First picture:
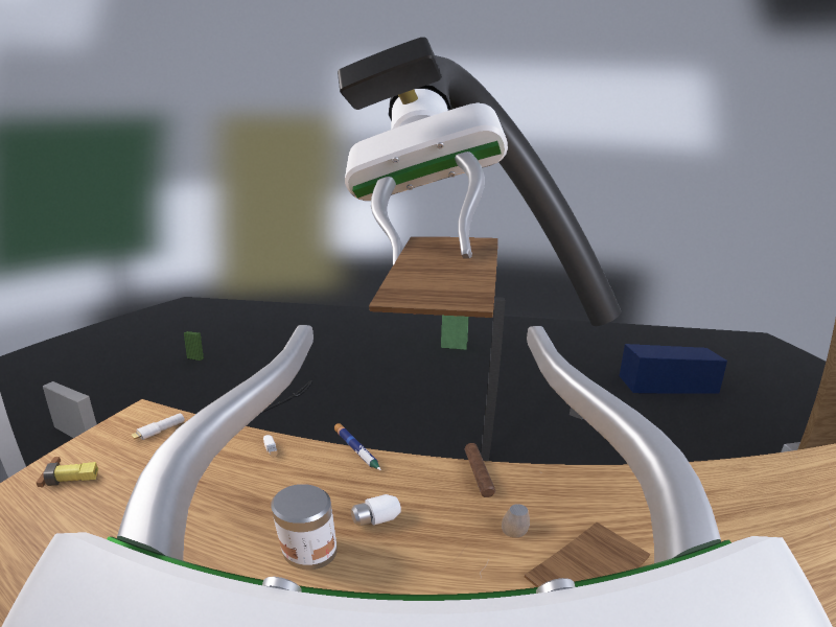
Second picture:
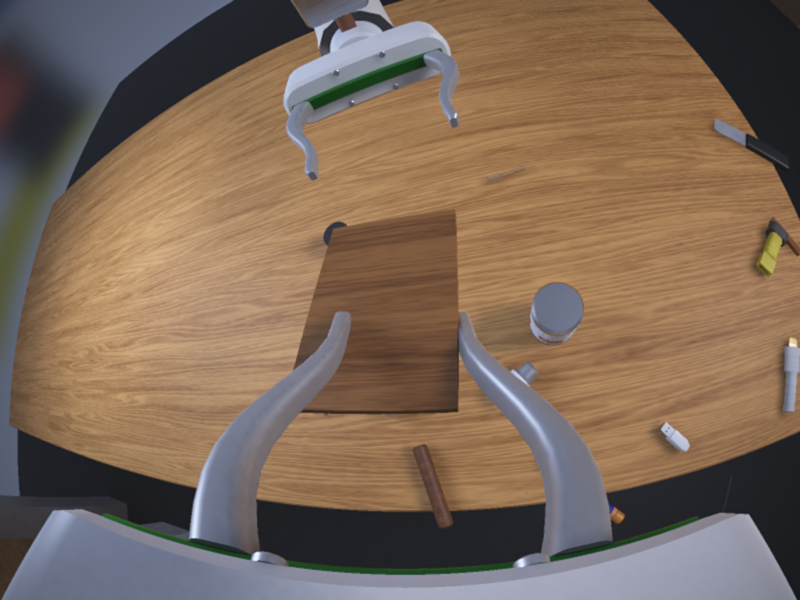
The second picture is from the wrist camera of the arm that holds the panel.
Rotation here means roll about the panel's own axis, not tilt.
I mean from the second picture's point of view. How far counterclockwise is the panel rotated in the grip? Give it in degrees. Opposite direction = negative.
15
